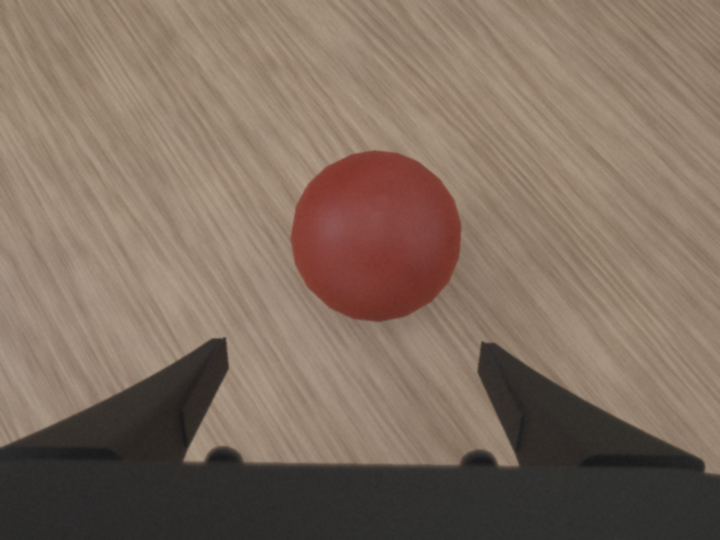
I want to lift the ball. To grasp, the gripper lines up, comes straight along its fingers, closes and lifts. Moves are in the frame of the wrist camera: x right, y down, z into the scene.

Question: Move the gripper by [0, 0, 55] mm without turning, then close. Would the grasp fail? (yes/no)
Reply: yes

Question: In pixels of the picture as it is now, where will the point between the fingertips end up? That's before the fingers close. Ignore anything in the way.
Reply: [356, 325]
